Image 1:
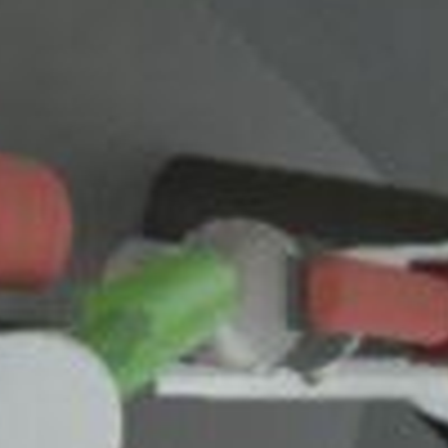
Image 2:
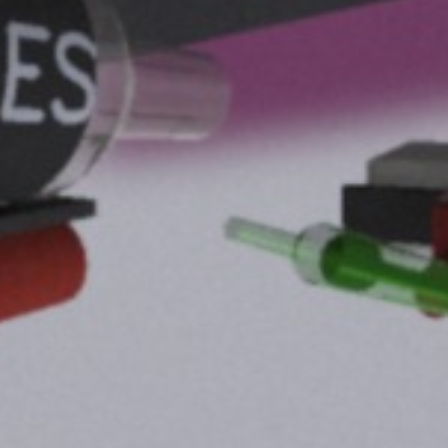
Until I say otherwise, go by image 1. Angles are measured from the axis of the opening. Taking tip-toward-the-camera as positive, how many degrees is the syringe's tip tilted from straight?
-16 degrees
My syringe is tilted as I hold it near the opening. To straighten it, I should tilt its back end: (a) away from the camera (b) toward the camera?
a
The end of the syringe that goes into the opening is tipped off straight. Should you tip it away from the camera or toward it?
toward
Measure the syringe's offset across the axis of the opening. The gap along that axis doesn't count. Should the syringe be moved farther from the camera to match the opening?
Yes
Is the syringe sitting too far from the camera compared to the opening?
No
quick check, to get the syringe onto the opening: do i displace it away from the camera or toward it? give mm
away from the camera, 17.6 mm
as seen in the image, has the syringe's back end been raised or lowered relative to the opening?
it's been lowered.
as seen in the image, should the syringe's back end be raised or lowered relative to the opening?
it should be raised.
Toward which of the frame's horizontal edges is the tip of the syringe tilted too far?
Toward the top edge
